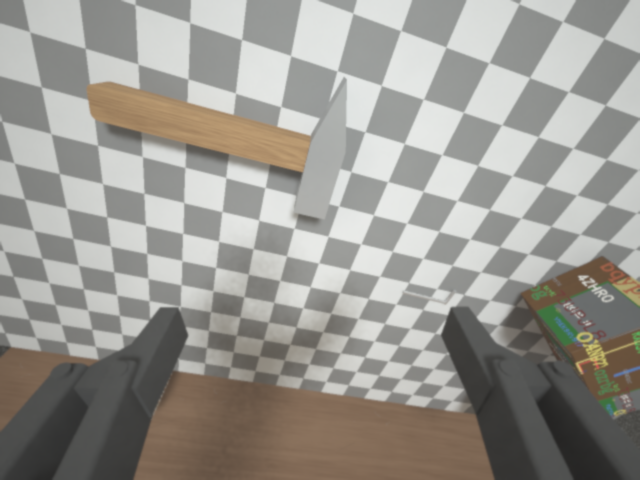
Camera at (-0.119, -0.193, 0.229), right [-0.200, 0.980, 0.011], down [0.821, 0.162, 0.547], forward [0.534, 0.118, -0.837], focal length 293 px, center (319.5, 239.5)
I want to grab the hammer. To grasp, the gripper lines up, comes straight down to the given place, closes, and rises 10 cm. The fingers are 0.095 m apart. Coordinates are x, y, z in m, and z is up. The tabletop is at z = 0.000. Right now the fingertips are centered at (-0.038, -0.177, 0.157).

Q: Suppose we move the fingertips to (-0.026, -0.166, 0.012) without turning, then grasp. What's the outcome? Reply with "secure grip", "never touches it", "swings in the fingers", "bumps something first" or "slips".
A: secure grip
